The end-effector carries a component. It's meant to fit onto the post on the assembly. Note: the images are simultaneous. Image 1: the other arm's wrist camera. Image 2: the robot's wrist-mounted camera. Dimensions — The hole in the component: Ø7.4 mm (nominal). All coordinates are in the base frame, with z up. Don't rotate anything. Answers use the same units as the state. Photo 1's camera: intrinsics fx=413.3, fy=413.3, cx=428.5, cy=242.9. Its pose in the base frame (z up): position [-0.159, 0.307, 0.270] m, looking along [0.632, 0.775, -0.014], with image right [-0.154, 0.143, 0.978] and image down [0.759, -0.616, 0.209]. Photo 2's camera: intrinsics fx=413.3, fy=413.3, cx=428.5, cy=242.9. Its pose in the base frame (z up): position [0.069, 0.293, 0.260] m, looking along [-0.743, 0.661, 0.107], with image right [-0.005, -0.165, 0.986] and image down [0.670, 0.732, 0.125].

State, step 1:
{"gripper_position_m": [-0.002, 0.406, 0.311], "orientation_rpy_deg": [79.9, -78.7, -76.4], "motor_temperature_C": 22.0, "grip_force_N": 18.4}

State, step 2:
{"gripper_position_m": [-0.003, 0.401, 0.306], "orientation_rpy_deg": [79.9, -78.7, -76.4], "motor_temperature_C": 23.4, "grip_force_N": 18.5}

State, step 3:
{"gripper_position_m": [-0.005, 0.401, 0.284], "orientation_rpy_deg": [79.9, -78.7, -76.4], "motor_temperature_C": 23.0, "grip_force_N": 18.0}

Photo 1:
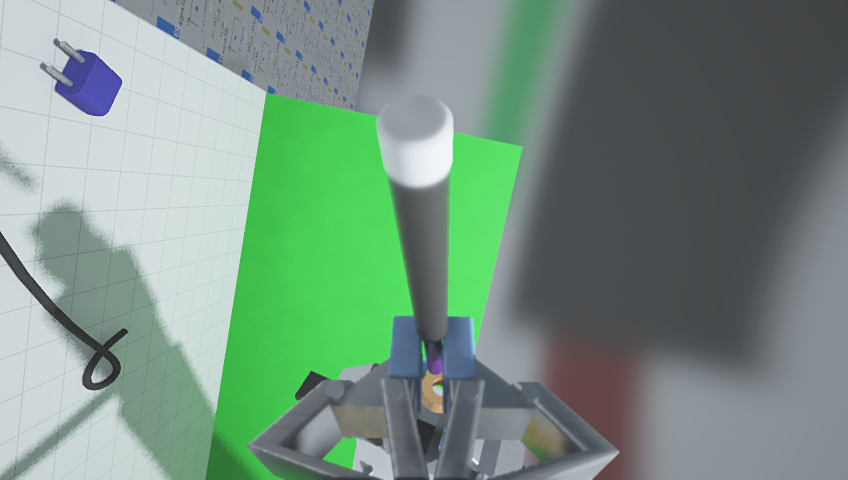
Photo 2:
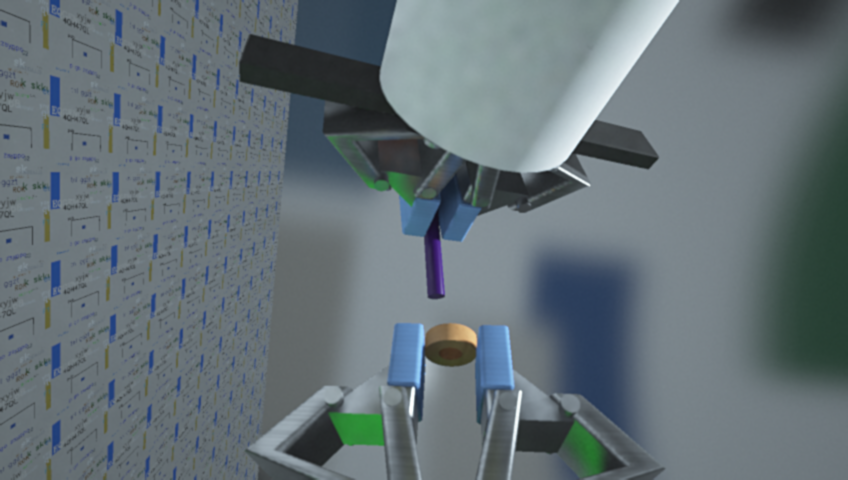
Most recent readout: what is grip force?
18.0 N
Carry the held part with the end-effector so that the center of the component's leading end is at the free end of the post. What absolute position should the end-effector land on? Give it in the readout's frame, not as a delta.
[-0.020, 0.399, 0.279]
